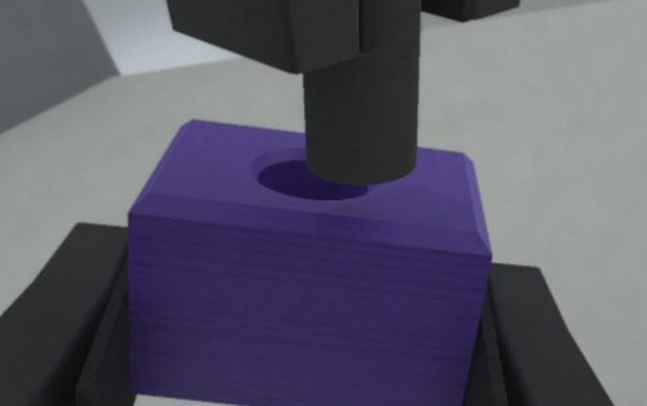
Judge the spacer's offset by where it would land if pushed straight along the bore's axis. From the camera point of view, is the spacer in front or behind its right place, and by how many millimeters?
In front, 15.2 mm

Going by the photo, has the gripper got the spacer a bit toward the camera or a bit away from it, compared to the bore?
A bit toward the camera, 15.2 mm.

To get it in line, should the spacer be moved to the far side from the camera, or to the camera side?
To the far side from the camera, 15.2 mm.

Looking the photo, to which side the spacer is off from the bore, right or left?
Right

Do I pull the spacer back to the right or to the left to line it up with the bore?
left

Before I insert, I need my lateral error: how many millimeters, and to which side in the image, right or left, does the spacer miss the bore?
6.6 mm, right

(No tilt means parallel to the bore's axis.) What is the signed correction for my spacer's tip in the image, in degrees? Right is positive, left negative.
-7°

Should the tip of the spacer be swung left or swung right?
It should be swung left.

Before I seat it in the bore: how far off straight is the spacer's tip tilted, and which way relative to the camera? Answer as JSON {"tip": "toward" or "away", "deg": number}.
{"tip": "away", "deg": 3}

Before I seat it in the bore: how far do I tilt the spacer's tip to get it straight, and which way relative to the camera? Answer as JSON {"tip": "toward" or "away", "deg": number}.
{"tip": "toward", "deg": 3}
